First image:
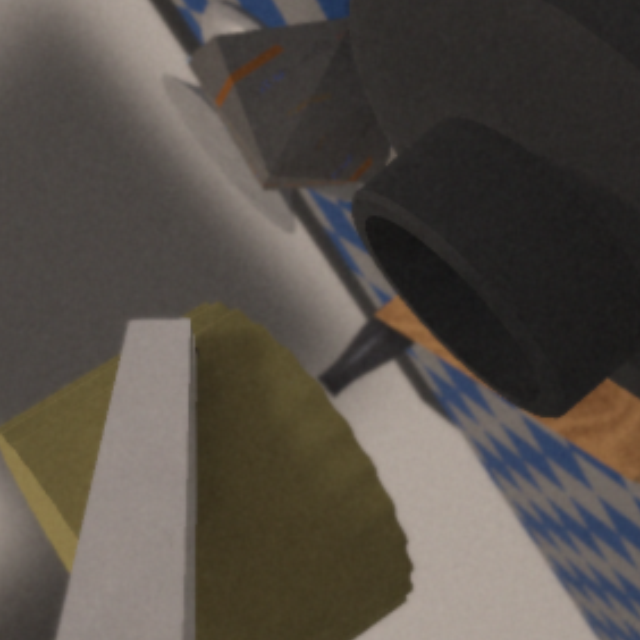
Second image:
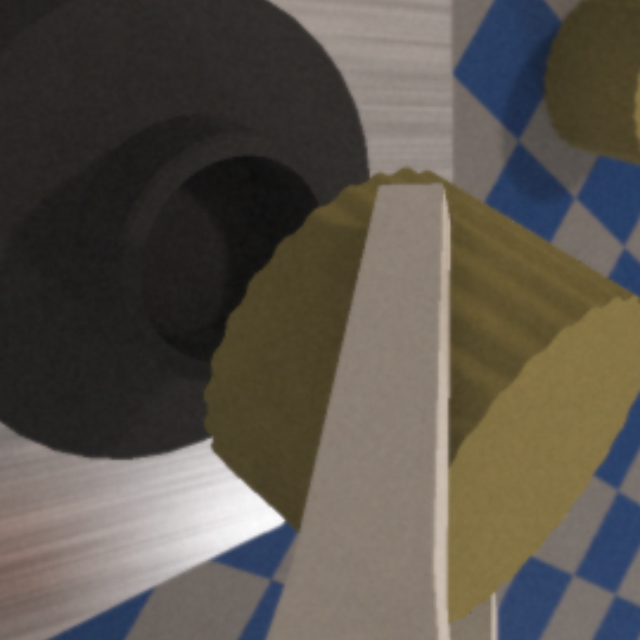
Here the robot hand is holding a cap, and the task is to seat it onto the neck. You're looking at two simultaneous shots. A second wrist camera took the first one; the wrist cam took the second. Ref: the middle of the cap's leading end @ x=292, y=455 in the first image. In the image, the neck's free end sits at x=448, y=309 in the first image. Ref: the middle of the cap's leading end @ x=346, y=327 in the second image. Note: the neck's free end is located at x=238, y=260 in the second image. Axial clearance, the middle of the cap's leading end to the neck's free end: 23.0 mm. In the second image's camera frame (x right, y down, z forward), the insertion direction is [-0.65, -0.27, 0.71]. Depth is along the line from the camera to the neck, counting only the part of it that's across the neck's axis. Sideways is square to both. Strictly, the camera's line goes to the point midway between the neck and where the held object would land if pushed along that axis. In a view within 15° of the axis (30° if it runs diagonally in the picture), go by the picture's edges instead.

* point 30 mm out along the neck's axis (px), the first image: x=238, y=490
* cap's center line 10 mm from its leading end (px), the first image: x=217, y=505
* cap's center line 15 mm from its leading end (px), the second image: x=449, y=405
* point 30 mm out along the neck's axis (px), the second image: x=394, y=340
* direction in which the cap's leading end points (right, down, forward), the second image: [-0.72, -0.49, 0.50]
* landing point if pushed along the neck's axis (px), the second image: x=232, y=268
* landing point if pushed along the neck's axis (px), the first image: x=455, y=315

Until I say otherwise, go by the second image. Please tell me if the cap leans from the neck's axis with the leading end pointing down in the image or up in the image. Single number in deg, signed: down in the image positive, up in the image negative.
-8

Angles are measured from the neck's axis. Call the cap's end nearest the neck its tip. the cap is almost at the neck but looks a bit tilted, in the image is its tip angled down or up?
its tip is angled up.

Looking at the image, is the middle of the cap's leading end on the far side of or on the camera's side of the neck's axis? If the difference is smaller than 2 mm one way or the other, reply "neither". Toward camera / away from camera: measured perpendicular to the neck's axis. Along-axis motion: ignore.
neither

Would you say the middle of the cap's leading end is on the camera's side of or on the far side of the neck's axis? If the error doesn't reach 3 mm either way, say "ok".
ok

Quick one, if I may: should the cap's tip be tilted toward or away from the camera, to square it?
Away

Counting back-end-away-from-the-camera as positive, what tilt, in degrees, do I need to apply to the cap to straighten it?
-16 degrees

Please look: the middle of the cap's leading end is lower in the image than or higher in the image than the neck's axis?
lower

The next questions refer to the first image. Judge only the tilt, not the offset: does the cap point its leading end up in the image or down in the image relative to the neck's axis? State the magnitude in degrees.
7 deg down

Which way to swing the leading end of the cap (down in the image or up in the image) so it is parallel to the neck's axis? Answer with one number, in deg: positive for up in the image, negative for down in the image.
+7
